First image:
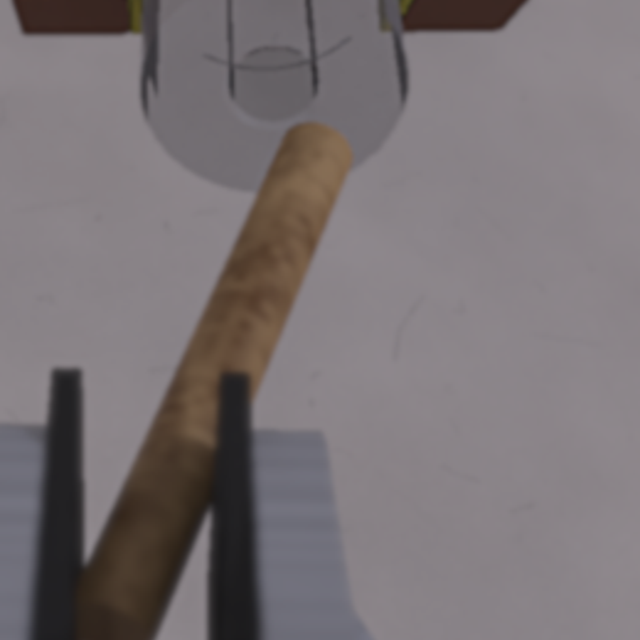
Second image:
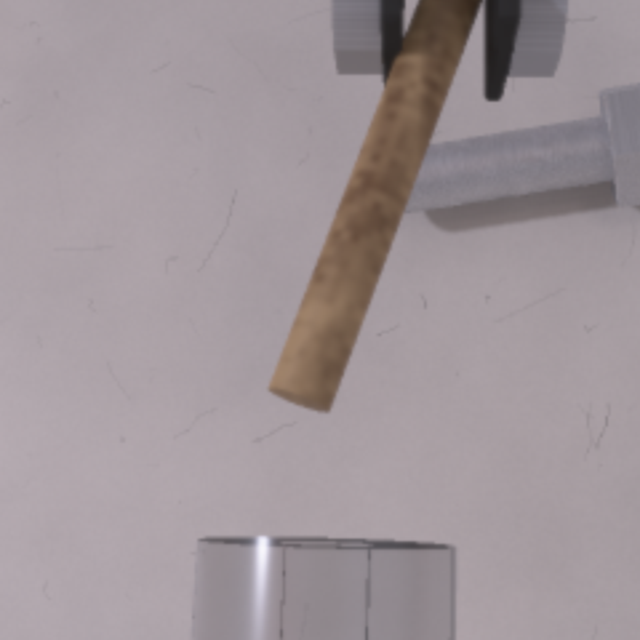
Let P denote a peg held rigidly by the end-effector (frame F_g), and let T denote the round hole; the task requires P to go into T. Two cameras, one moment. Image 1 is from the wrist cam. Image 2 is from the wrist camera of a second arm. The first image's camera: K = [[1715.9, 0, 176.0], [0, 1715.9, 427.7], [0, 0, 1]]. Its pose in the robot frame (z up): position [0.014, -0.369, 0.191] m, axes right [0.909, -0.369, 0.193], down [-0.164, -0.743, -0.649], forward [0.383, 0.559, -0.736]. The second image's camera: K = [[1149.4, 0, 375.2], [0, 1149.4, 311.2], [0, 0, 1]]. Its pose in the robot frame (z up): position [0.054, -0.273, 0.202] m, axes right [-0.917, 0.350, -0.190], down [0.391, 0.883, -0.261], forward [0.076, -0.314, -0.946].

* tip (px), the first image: (316, 152)
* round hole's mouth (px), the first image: (273, 89)
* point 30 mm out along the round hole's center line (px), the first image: (290, 393)
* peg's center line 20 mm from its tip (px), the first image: (225, 360)
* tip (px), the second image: (298, 400)
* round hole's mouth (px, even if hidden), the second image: (327, 543)
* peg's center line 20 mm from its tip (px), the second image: (389, 161)
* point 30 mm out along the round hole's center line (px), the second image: (341, 160)
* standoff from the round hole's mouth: 10.2 mm
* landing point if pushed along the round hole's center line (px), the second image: (292, 541)
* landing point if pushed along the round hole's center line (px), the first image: (309, 61)

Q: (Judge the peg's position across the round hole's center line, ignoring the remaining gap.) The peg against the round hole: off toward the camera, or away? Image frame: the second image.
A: toward the camera

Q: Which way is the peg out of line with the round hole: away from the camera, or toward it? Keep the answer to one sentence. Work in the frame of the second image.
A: It is out of line toward the camera.

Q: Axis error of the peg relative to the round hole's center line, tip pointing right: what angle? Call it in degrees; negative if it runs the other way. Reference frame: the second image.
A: -18

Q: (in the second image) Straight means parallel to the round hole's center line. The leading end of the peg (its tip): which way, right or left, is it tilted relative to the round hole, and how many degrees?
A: Left, 18°

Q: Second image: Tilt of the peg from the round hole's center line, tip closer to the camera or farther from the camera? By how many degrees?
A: 0°

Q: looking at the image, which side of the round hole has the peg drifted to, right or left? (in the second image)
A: left

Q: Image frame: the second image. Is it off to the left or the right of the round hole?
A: left

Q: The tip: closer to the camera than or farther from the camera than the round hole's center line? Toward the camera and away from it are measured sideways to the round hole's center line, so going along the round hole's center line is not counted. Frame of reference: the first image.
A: closer

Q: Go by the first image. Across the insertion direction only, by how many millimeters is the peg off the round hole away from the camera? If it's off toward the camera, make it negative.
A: -2.1 mm

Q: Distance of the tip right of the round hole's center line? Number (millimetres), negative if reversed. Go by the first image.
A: 2.6

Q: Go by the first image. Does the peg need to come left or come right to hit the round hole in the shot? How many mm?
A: Left, 2.6 mm
